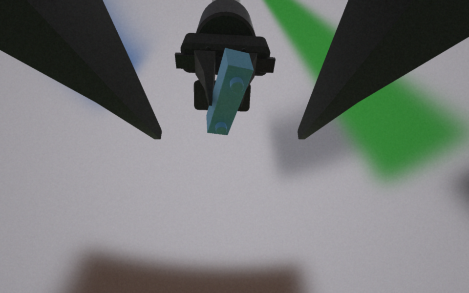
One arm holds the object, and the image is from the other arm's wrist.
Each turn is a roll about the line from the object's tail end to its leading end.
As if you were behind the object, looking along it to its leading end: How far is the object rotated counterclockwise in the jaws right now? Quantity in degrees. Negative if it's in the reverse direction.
13
